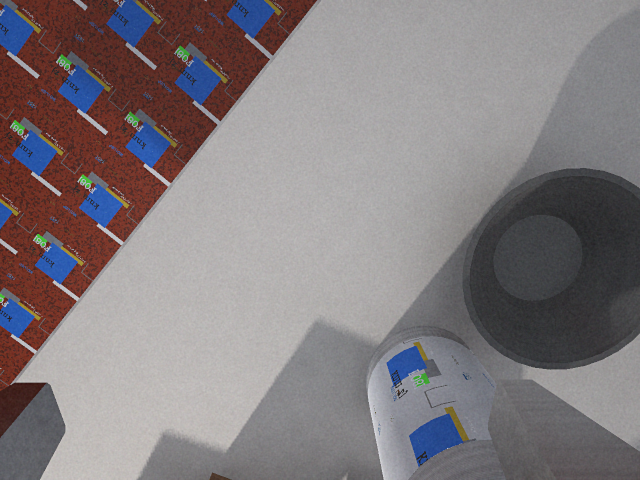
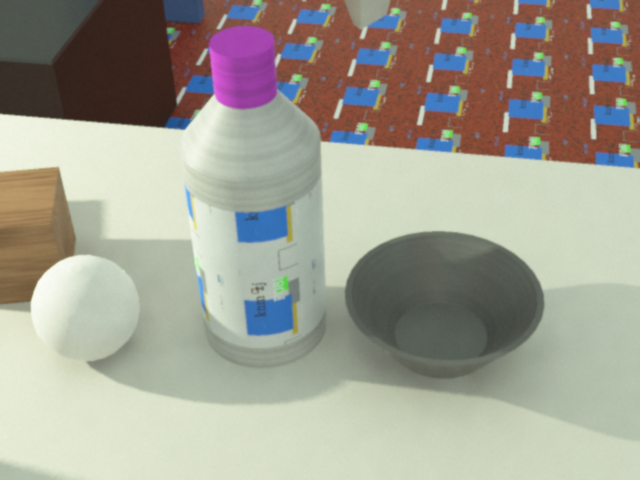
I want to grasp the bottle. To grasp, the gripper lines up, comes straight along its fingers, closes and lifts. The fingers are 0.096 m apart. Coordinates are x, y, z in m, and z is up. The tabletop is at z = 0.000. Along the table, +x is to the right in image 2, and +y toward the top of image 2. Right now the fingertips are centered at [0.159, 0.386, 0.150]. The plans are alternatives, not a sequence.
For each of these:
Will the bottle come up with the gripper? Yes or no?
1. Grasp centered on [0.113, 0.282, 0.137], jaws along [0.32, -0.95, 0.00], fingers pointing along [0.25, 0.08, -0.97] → No
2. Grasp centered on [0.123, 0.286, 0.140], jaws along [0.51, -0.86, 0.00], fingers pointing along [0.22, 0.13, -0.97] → Yes
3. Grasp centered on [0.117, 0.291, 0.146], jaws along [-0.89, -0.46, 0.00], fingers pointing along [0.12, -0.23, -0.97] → Yes
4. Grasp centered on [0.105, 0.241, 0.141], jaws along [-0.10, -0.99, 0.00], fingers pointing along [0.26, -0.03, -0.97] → No
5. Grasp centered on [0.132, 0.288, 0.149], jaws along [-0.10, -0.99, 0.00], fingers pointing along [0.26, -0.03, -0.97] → Yes
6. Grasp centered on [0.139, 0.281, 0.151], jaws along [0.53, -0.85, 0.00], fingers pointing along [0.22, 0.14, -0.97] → Yes
